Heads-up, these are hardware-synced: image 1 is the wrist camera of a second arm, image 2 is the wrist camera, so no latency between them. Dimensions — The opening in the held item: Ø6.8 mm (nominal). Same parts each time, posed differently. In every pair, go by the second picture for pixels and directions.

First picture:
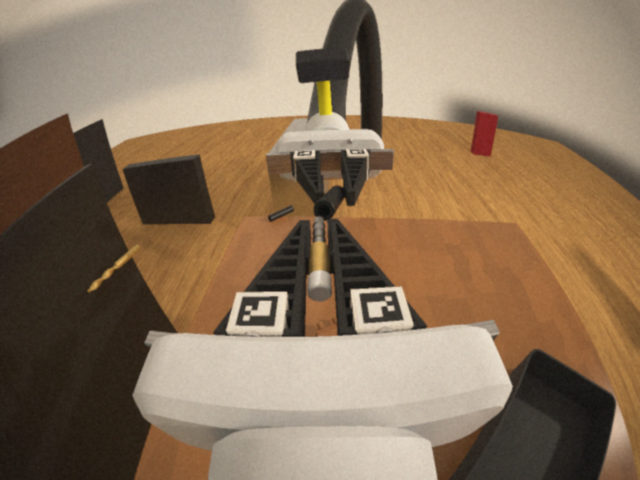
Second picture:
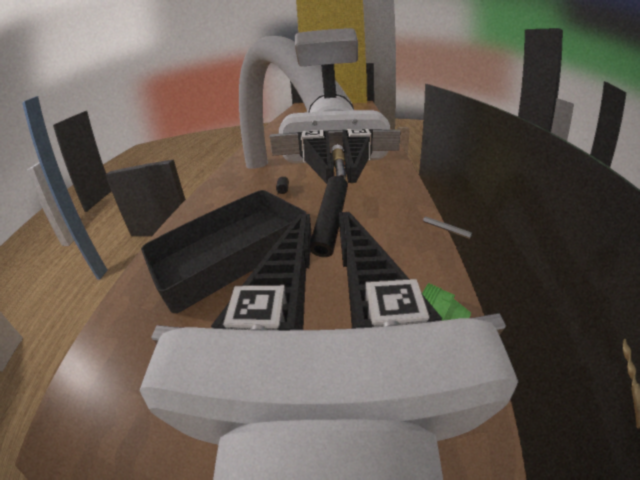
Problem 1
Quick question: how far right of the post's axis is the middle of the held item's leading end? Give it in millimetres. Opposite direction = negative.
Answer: -2.7
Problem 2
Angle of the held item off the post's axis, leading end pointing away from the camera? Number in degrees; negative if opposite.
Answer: -13
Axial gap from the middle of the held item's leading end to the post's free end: 9.0 mm

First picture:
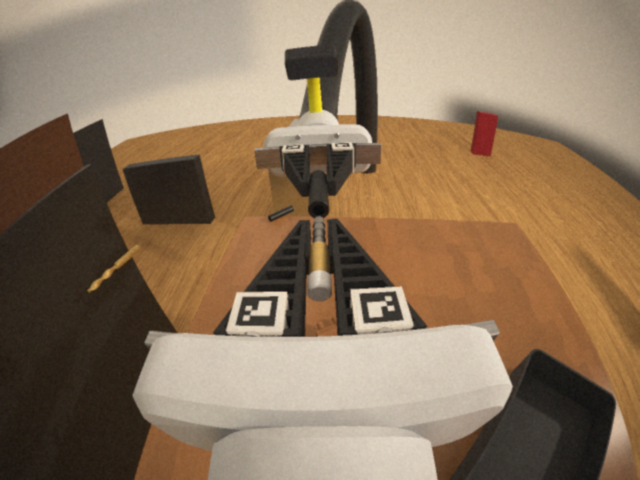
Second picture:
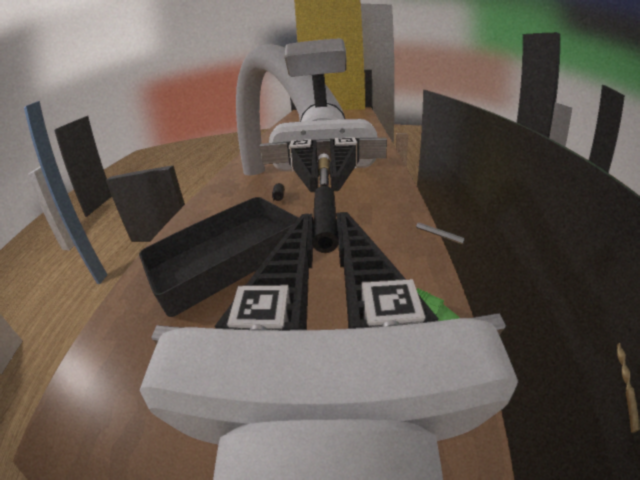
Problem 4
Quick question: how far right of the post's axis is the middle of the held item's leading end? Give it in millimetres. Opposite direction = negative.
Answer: 0.0
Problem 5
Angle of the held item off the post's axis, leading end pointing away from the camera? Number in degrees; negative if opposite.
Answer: 0
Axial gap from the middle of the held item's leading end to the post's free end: 10.9 mm

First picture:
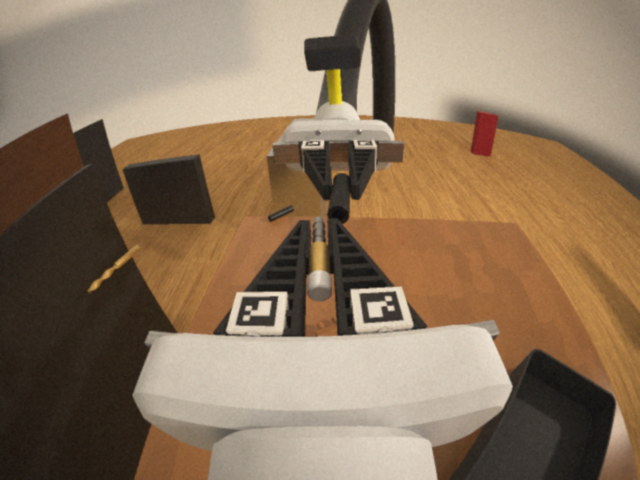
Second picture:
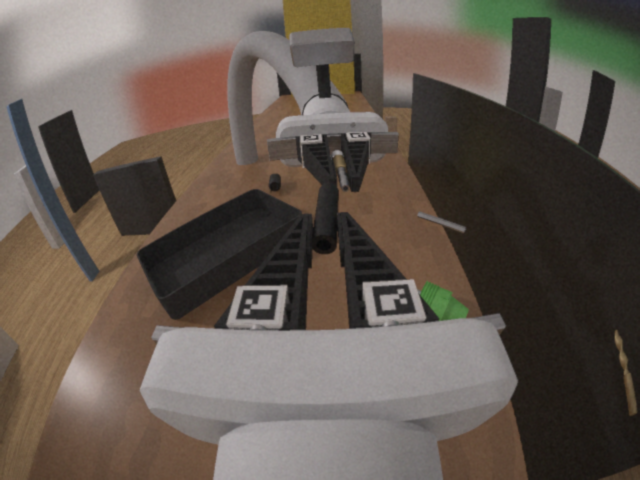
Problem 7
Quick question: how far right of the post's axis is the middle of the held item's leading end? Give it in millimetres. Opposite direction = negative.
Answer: -10.1
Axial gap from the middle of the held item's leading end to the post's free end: 3.5 mm

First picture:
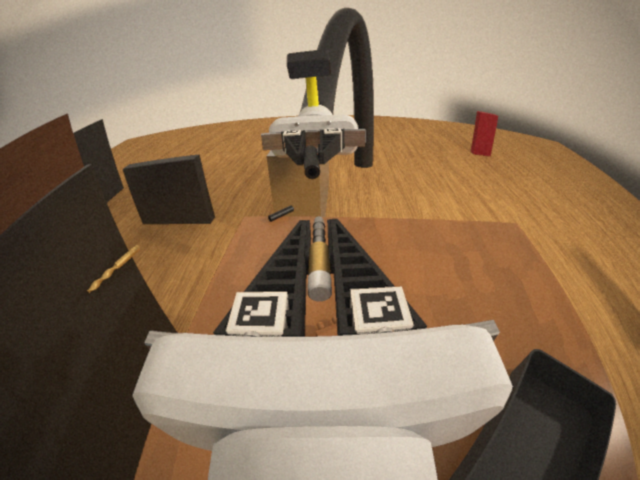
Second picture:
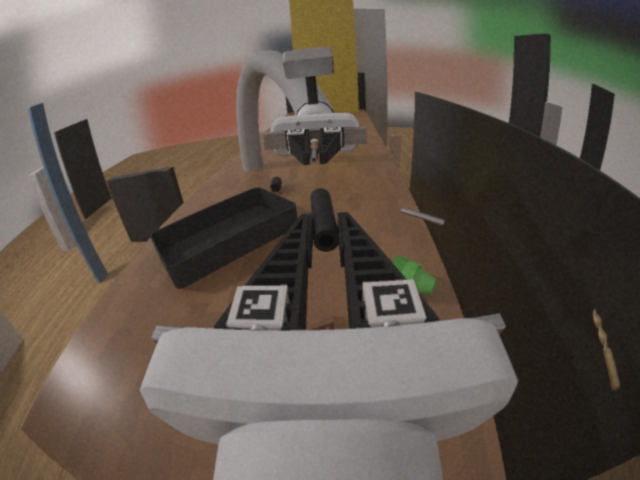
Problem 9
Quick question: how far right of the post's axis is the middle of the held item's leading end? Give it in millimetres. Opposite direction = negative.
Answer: 4.3
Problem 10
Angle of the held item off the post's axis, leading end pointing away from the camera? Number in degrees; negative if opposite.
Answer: 2
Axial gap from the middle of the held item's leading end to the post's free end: 69.2 mm
